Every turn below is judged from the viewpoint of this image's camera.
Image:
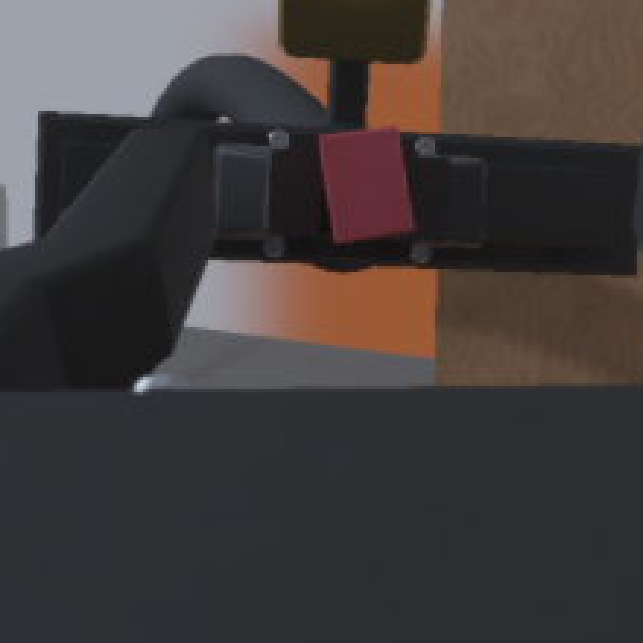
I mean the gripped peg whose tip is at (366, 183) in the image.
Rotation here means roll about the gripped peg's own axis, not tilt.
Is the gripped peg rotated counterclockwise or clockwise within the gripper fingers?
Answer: counterclockwise
